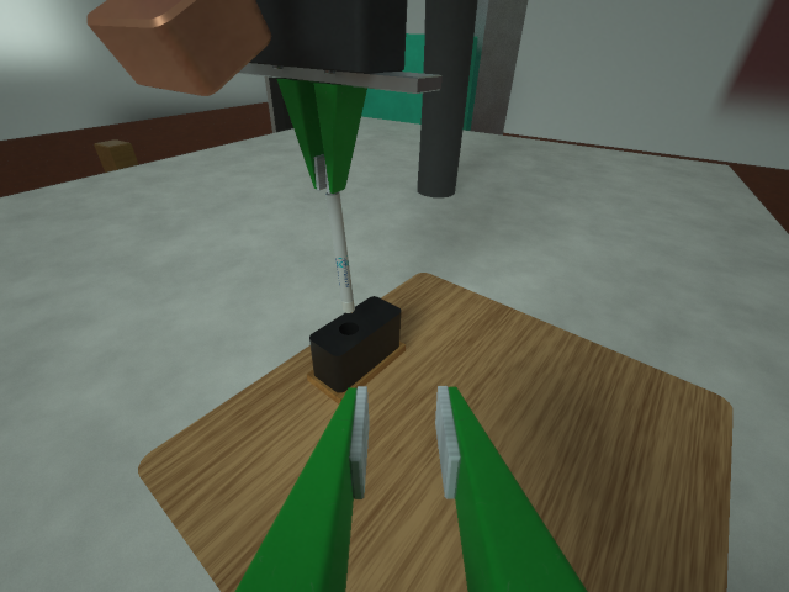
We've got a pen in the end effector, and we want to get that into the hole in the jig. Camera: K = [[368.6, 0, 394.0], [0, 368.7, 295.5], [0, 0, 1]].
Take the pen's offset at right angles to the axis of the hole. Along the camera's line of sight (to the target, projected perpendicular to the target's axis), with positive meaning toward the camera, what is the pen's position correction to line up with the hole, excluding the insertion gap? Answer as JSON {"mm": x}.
{"mm": 6.0}

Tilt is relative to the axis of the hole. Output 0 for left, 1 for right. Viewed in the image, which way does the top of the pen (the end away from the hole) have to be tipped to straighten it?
1

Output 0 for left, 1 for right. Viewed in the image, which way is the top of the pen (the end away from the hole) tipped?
0

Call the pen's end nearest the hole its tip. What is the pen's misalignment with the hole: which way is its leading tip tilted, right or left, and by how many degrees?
Right, 4 degrees
